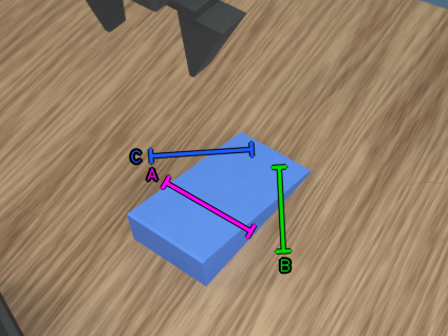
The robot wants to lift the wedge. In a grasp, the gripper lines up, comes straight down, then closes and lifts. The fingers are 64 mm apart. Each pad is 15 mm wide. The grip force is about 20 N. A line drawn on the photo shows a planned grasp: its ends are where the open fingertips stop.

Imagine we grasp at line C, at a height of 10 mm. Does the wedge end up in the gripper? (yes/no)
no
